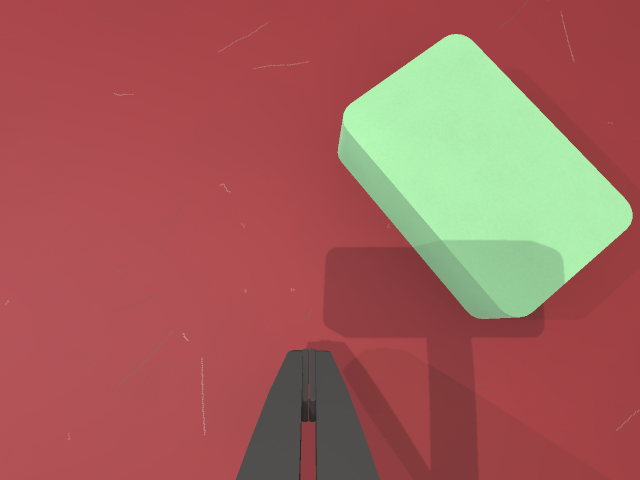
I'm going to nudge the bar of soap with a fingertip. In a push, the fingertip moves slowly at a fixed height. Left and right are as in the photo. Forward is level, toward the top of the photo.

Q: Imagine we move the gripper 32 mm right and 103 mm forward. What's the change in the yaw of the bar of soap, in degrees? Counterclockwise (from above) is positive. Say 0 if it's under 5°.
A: -35

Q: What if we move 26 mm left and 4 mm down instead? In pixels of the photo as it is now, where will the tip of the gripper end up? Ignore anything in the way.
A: (229, 358)

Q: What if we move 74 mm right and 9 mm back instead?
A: (543, 387)

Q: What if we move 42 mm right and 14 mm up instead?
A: (457, 363)
